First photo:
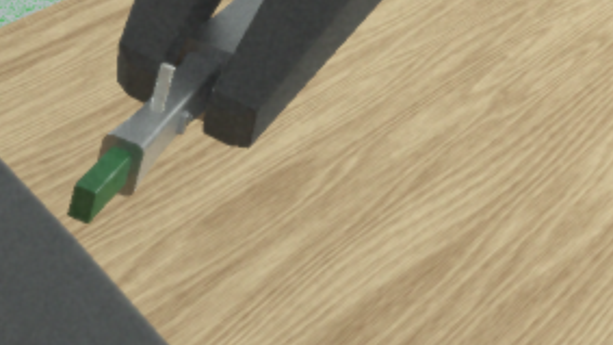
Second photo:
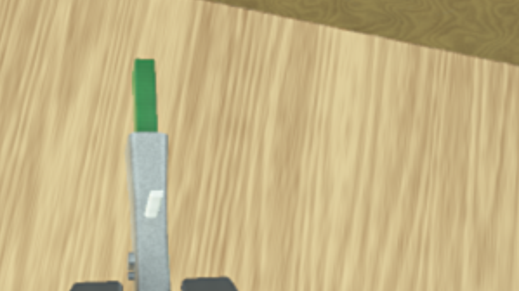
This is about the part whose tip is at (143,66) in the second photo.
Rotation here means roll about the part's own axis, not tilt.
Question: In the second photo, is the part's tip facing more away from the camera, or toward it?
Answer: Away
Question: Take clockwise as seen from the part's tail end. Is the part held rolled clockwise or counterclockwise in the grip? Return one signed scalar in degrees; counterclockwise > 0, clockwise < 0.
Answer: -7
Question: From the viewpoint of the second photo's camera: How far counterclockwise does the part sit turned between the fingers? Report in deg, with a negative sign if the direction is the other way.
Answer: -7
